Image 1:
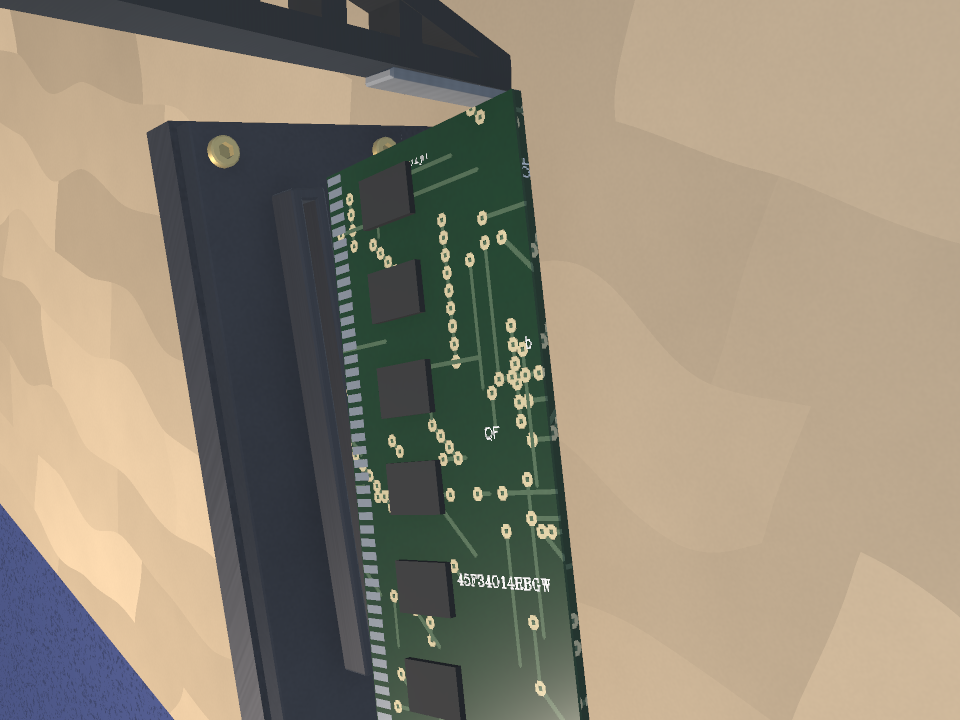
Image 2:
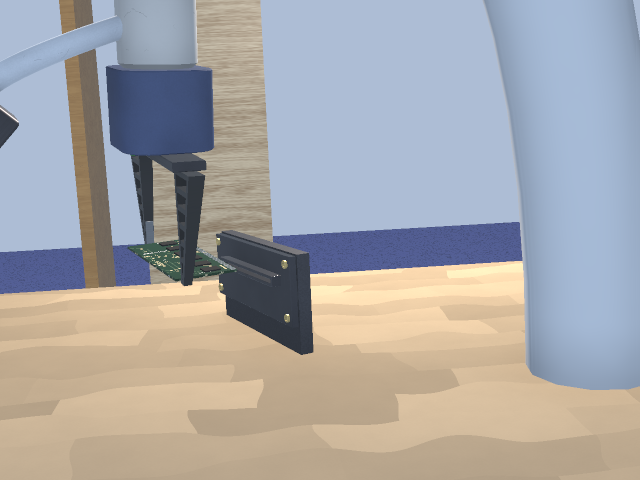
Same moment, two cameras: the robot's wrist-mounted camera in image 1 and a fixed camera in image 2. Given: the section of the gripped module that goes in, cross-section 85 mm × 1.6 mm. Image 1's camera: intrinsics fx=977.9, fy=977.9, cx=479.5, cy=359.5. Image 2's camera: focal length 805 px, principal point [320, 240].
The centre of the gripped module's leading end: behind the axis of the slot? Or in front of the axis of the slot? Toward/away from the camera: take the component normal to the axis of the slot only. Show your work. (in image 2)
Image 2: leading end at [209, 254], slot at [243, 271]
Image 1: leading end at [355, 447], slot at [345, 432]
Let g be the gap along the axis, d the offset away from image 2's camera, and s the offset downward in image 2
s ≈ -15.2 mm
In image 2 it looks 22.0 mm out along the axis: 0.92 g + 0.38 d + 0.01 s = 22.0
In image 1 it looks 2.3 mm across the axis (down is positive): 0.92 d - 0.39 s = 2.3
Solving: g = 25.7 mm, d = -3.9 mm
Answer: in front
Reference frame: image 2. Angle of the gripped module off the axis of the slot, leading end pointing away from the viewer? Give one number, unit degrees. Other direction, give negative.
4
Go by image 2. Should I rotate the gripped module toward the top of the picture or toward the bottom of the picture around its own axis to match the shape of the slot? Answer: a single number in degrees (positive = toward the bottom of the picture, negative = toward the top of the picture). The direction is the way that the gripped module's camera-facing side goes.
-7
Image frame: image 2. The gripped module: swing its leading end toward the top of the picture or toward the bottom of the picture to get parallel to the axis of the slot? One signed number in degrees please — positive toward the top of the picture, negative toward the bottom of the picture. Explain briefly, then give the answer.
Leading end at [209, 254]
30 mm back along its center line: [168, 260]
If it were straight, that would be at [167, 259]
The difference has a component of 0.7 px toward the bottom of the picture
At about 1.49 px/mm, that's 0.7 / 1.49 = 0.5 mm
Its tail end leans asin(0.5 / 30) = 1° that way, so its leading end points toward the top of the picture
Answer: -1
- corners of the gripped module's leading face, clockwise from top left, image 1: [327, 190], [335, 191], [384, 712], [376, 715]
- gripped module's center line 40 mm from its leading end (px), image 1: [536, 429]
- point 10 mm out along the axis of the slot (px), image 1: [377, 432]
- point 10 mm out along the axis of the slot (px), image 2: [230, 273]
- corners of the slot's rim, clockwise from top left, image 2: [221, 260], [269, 279], [269, 283], [221, 263]
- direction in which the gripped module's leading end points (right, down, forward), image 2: [0.84, -0.13, 0.53]
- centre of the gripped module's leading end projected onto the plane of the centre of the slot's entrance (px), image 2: [242, 249]
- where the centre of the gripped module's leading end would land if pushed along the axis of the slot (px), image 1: [271, 445]
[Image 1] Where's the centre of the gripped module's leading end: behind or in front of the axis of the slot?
in front
